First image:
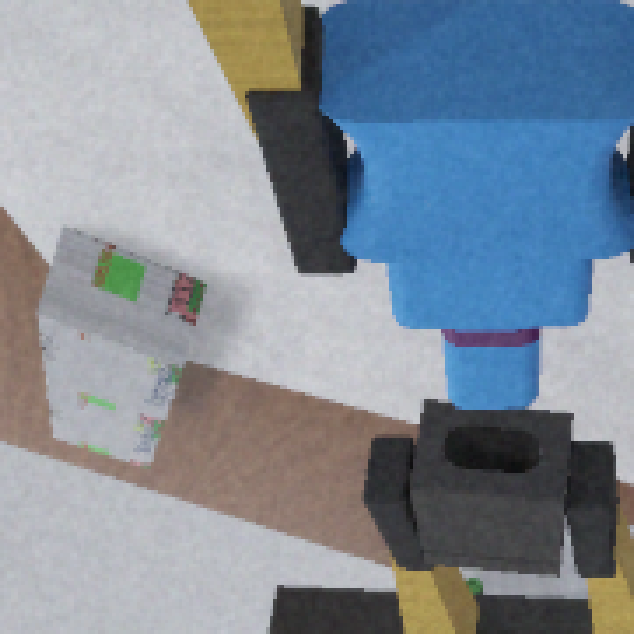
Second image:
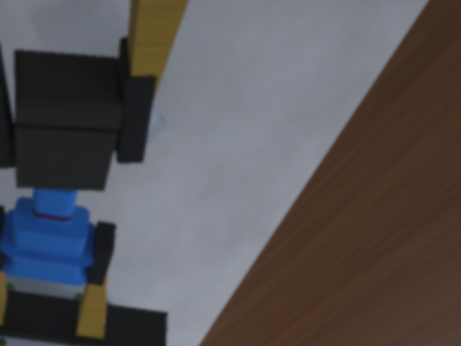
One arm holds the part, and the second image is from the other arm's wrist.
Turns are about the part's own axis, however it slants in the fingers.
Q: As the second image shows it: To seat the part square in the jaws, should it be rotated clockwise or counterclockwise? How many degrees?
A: 0 degrees
